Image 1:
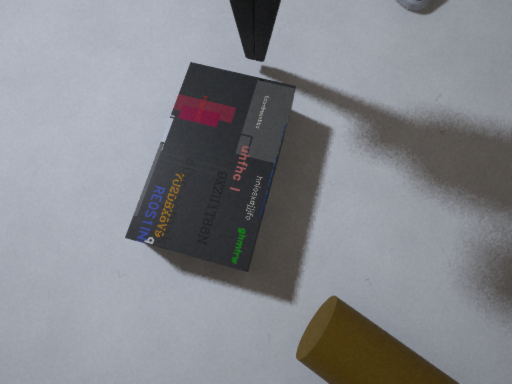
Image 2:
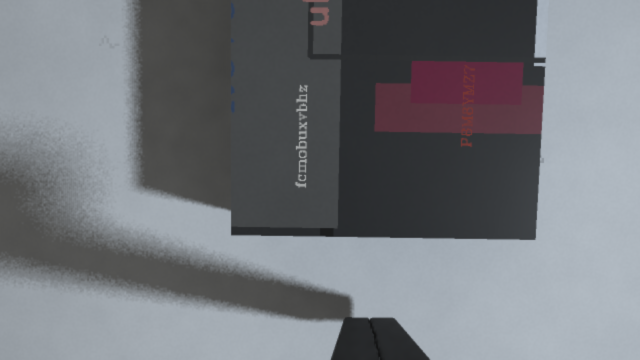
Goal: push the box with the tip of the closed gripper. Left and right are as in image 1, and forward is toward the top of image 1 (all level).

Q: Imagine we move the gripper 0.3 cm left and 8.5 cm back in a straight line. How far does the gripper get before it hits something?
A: About 2.5 cm
